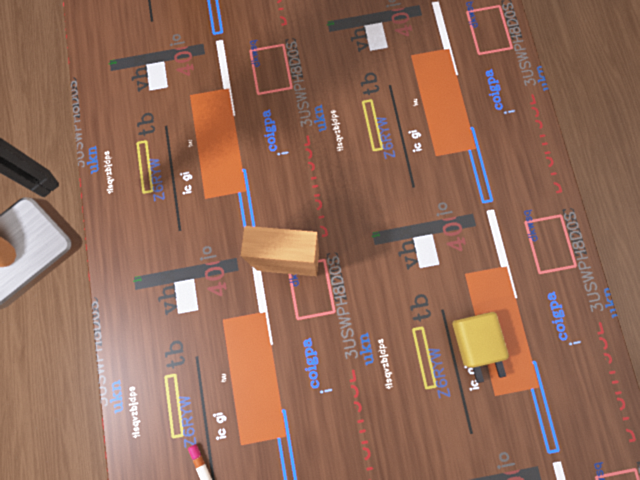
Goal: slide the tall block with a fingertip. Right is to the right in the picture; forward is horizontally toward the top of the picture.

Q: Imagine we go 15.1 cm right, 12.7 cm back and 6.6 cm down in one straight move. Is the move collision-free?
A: Yes
